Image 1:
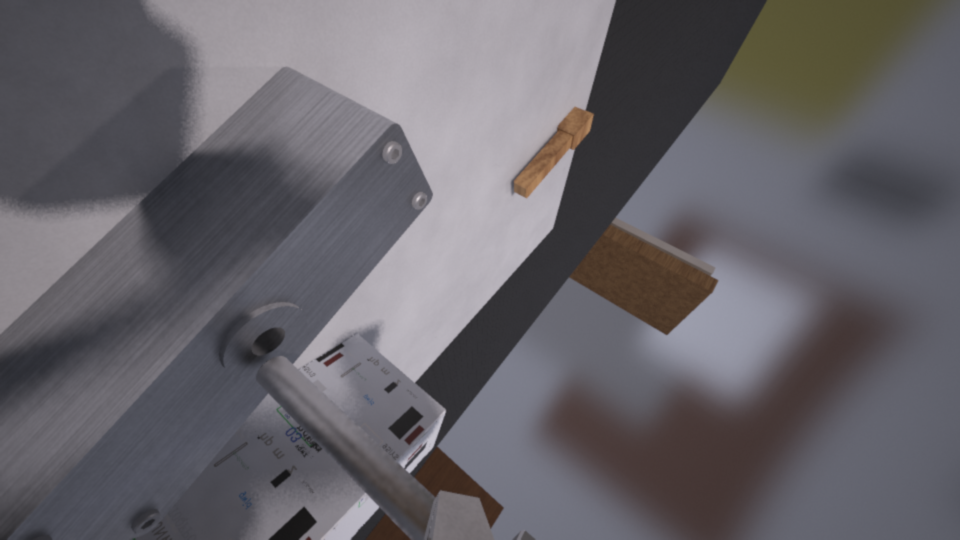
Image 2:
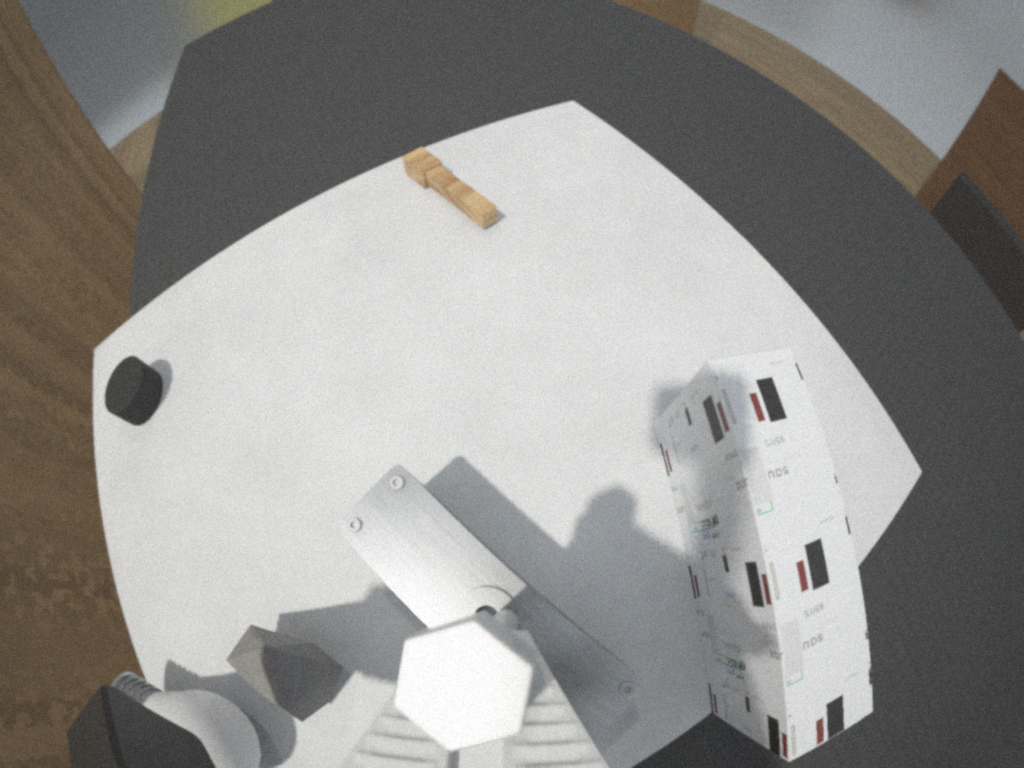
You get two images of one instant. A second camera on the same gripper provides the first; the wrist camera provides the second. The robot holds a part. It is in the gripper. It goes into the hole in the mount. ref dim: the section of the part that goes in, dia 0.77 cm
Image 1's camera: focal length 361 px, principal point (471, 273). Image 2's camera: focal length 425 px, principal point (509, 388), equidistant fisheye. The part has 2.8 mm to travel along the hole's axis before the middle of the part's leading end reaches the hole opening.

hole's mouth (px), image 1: (269, 341)
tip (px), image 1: (270, 368)
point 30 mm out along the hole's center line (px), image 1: (353, 426)
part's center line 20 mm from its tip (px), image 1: (325, 421)
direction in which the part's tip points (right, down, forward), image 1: [-0.80, -0.48, 0.37]
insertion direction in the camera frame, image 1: [-0.78, -0.52, 0.35]
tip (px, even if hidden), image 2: (505, 621)
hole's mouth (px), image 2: (486, 617)
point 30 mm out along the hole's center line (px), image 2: (476, 631)
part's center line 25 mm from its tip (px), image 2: (497, 633)
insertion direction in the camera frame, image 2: [0.03, 0.40, 0.92]
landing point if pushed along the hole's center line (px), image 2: (506, 620)
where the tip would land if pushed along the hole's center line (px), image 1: (263, 361)
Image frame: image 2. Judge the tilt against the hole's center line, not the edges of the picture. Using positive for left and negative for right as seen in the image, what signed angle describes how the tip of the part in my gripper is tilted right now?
-2°
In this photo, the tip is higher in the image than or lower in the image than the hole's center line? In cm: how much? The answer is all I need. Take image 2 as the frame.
0.1 cm lower
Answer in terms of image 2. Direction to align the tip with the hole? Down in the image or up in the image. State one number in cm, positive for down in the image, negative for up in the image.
-0.1
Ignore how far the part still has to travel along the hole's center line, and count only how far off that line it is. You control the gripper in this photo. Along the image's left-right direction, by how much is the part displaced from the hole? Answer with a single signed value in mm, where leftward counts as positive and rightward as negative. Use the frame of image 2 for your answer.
-6 mm
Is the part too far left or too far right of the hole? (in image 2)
right
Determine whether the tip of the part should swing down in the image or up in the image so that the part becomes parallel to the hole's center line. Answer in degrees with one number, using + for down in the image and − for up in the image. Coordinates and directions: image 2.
0
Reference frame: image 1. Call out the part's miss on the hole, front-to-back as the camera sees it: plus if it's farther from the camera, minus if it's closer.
+5 mm
